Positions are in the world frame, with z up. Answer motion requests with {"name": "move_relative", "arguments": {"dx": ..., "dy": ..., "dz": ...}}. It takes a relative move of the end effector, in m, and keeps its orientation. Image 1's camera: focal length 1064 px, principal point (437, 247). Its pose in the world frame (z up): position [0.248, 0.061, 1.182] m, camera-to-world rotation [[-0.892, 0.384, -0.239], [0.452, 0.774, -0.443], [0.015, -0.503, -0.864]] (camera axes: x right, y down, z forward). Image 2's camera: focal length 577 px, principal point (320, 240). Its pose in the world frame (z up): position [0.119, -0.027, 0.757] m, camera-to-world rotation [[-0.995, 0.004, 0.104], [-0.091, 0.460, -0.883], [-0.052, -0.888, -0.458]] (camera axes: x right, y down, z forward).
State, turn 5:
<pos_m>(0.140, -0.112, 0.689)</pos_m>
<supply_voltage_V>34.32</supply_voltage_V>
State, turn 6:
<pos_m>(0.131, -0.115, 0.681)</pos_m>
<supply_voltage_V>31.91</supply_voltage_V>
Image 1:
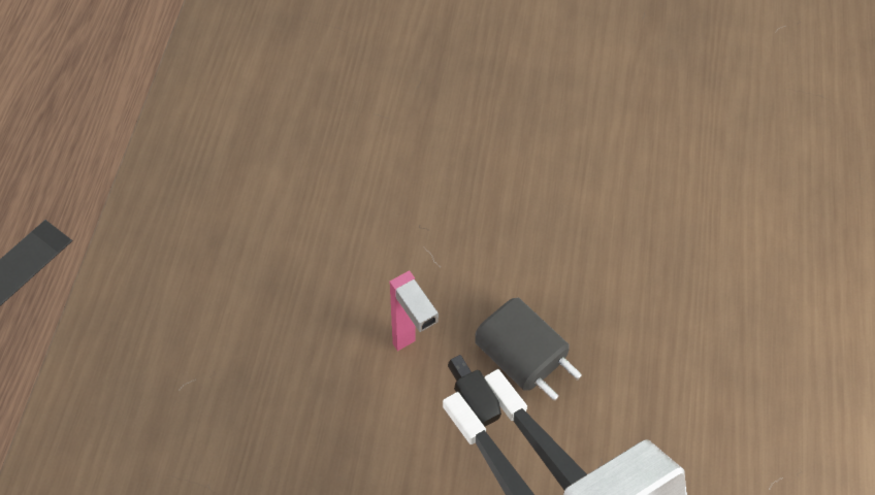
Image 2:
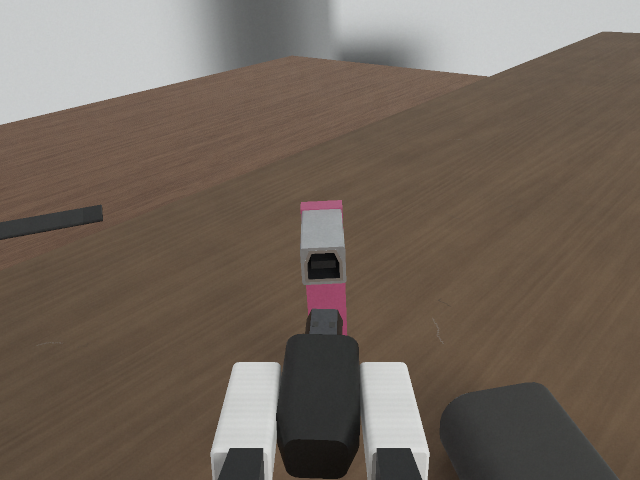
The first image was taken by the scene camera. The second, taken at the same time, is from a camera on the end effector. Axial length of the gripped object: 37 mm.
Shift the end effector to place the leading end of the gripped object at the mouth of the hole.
{"name": "move_relative", "arguments": {"dx": 0.002, "dy": -0.025, "dz": 0.000}}
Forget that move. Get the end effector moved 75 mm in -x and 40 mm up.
{"name": "move_relative", "arguments": {"dx": -0.075, "dy": 0.000, "dz": 0.040}}
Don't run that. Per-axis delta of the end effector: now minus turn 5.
(-0.009, -0.003, -0.008)
